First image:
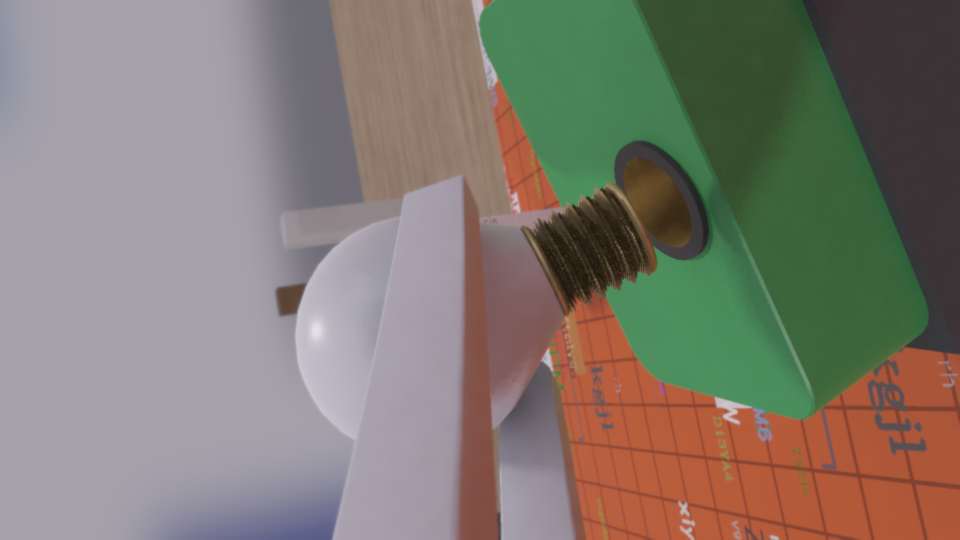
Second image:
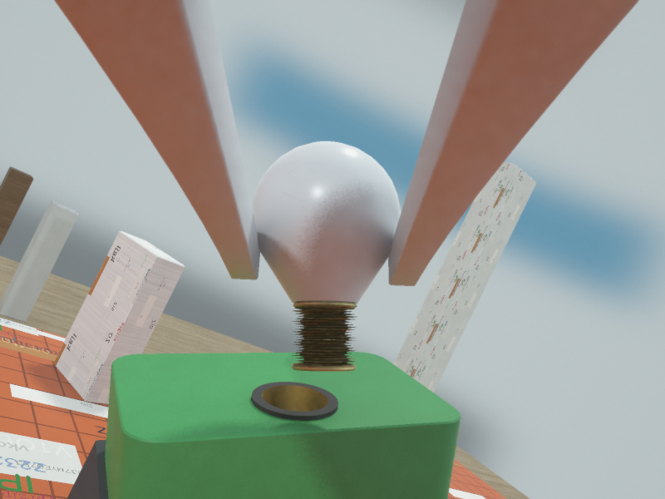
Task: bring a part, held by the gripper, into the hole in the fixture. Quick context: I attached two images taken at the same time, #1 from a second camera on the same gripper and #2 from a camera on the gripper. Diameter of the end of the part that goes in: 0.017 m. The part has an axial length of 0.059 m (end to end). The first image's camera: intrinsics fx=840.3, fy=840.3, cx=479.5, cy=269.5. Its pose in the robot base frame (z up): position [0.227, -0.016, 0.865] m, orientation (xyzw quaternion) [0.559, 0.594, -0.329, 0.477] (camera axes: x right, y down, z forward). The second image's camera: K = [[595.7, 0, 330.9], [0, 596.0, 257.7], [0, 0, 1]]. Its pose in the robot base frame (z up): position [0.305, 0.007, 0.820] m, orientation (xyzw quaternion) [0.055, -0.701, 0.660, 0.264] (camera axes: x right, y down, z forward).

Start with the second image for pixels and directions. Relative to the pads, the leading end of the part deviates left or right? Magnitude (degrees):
right, 2°

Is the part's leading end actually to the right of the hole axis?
yes

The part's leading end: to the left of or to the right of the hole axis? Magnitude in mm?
right, 6.6 mm

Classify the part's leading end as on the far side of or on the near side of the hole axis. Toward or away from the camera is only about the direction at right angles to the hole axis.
near side

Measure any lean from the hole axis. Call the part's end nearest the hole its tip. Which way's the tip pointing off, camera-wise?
Toward the camera.

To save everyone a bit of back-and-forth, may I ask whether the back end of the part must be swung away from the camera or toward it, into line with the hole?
Toward

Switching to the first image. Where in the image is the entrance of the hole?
(656, 203)

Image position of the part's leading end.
(634, 225)

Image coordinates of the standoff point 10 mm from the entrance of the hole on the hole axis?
(613, 229)

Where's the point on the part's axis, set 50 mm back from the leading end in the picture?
(360, 363)

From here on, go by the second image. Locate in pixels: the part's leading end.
(324, 369)

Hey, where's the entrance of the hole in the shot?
(295, 397)

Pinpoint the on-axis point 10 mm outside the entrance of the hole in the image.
(299, 362)

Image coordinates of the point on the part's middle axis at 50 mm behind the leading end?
(326, 177)

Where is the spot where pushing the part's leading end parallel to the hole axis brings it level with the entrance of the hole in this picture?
(318, 416)

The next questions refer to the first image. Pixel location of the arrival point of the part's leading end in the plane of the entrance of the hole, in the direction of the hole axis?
(692, 189)

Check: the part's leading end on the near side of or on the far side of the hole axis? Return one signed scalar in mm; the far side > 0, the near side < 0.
-12.7

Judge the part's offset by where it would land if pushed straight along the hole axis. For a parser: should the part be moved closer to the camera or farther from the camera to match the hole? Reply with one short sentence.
It should be moved farther from the camera.
